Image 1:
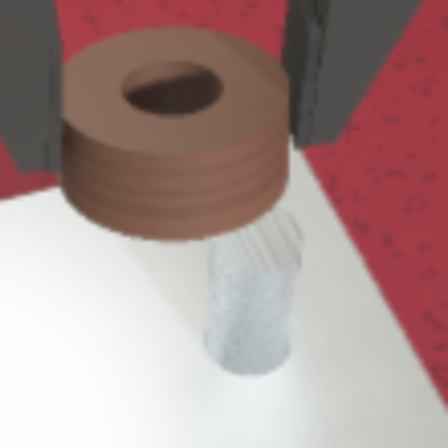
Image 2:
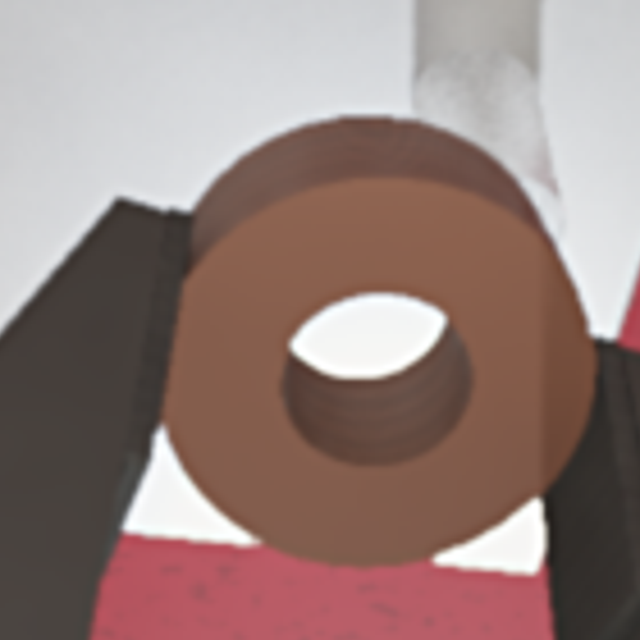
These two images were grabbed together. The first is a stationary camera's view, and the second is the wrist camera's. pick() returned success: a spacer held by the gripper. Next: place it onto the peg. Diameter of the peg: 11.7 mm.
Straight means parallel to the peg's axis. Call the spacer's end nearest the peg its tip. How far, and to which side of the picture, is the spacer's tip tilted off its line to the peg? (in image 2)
5° to the left
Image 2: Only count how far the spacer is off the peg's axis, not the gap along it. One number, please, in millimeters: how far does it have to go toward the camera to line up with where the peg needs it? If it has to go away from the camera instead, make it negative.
-5.0 mm
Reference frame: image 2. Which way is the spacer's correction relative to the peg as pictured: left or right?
Right
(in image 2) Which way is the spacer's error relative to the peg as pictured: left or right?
Left
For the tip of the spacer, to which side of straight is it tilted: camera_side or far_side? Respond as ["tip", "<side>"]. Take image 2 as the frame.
["tip", "far_side"]
